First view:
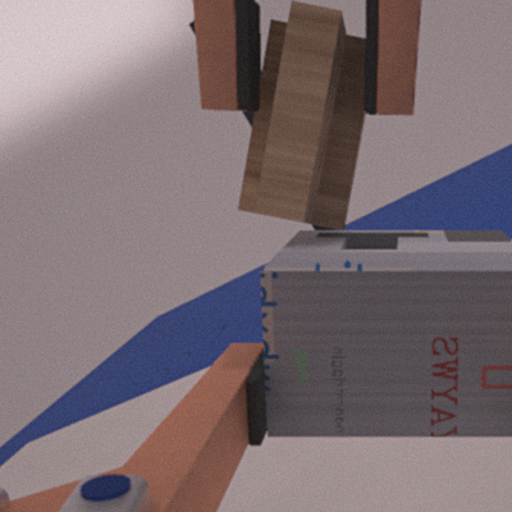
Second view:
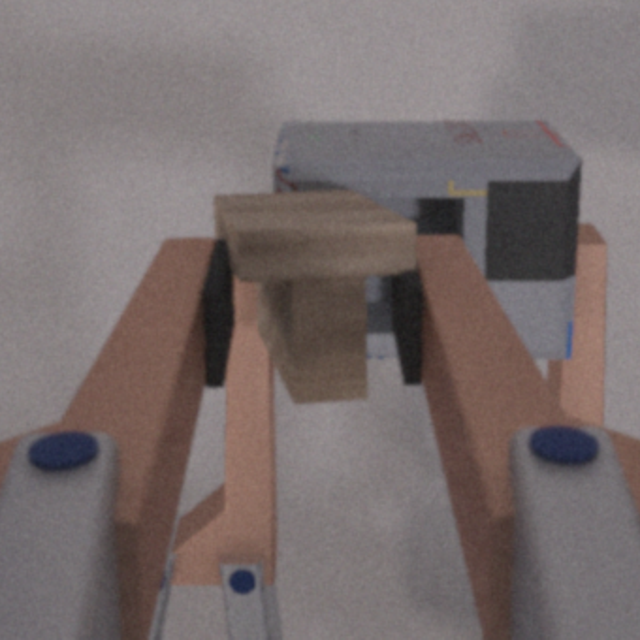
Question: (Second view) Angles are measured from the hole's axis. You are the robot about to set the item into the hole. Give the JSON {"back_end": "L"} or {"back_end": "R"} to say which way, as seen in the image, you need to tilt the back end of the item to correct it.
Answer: {"back_end": "L"}
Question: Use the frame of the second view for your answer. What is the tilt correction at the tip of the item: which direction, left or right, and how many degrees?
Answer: Right, 11°
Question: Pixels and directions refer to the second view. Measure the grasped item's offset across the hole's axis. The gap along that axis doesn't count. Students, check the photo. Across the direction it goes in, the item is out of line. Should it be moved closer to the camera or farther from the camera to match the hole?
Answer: Farther
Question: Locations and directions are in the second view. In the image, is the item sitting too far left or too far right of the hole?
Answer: Left
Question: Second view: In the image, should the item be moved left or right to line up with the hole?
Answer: Right
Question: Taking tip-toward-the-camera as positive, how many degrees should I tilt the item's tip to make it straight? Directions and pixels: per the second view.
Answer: 9 degrees
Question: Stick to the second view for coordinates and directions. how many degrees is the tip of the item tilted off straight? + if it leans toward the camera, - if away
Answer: -9°
